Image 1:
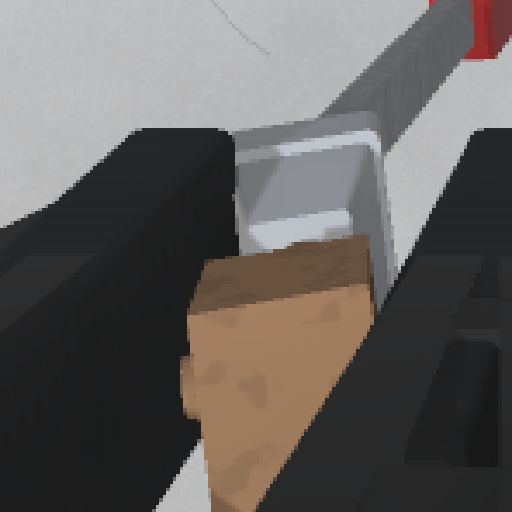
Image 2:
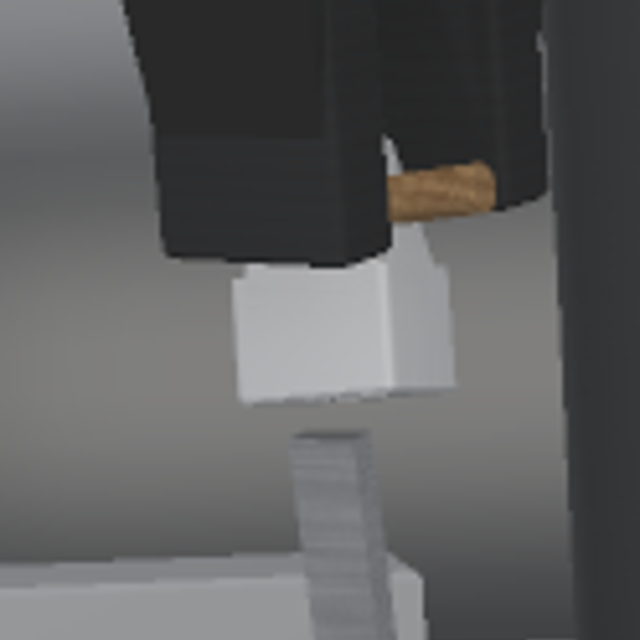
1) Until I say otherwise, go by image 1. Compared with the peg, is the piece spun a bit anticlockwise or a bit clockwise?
anticlockwise

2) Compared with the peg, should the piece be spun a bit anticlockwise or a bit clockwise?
clockwise

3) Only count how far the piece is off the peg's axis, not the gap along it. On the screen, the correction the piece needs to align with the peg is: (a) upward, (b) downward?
(a) upward

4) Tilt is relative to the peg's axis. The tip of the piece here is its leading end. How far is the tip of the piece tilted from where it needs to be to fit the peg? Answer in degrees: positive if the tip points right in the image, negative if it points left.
-14°

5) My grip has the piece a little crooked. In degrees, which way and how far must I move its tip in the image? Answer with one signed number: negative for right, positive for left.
-14°

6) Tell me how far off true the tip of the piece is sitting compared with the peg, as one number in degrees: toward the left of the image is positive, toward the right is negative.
14°

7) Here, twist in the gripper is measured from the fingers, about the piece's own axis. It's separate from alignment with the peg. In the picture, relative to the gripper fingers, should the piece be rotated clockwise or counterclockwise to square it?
It should be rotated clockwise.

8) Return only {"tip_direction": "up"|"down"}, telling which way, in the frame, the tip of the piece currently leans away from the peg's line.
{"tip_direction": "down"}

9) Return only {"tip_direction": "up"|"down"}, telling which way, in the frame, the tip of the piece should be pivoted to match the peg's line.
{"tip_direction": "up"}
